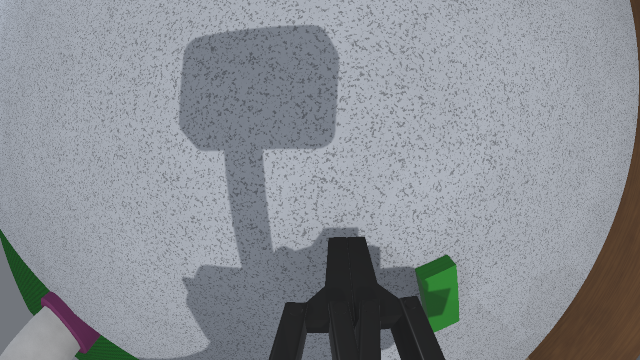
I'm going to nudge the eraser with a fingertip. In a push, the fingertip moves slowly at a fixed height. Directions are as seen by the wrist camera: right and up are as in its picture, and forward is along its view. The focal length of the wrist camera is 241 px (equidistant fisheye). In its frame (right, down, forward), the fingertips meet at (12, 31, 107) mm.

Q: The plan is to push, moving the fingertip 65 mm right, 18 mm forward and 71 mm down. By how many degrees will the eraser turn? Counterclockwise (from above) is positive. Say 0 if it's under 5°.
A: 15

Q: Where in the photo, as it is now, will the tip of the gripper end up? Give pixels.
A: (435, 333)
